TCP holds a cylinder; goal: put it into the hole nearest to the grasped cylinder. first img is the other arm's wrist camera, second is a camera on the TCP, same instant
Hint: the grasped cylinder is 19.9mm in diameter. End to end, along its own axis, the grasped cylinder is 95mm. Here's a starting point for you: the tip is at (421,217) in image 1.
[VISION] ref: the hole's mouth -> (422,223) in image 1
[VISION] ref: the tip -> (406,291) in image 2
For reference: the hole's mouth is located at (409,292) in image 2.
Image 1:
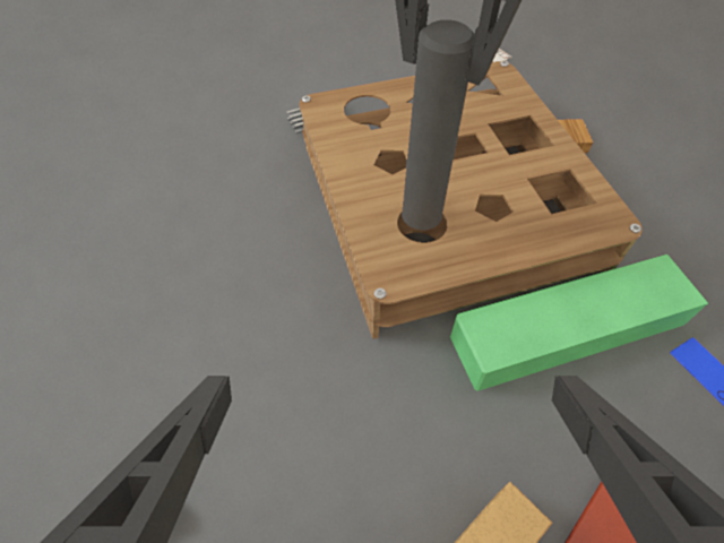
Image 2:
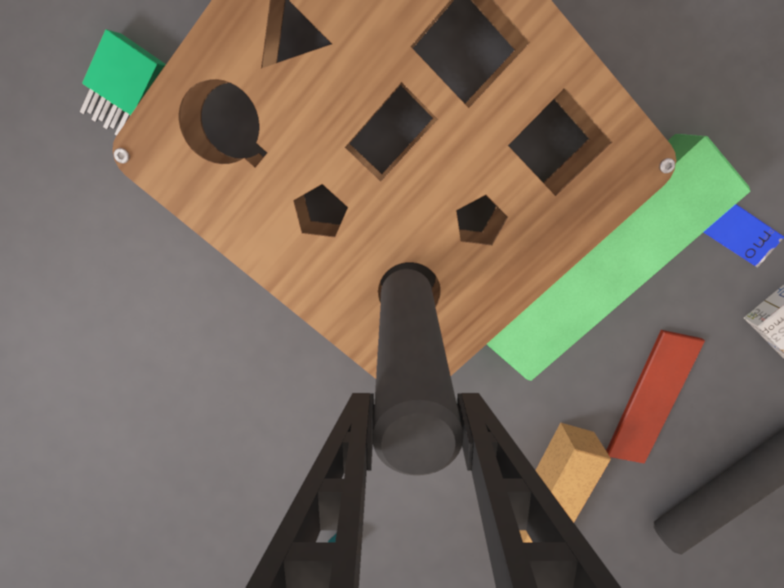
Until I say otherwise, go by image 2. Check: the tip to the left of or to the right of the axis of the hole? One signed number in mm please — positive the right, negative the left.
-1.1
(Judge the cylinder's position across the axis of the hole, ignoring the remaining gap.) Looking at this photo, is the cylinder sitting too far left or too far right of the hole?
It's sitting too far left.
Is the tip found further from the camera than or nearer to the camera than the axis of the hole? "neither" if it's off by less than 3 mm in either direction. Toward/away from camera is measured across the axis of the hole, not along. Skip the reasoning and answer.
neither
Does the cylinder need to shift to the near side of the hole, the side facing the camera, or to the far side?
far
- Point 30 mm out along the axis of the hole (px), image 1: (428,179)
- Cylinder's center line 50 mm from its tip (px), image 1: (433,136)
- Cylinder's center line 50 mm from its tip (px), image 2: (410,349)
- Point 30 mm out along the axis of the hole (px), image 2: (412,322)
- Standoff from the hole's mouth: 2.6 mm
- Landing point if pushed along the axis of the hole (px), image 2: (406,289)
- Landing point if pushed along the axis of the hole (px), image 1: (421,220)
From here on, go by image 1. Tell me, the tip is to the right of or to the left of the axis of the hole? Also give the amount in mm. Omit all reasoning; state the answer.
Left, 0.8 mm
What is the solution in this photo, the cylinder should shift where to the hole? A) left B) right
B
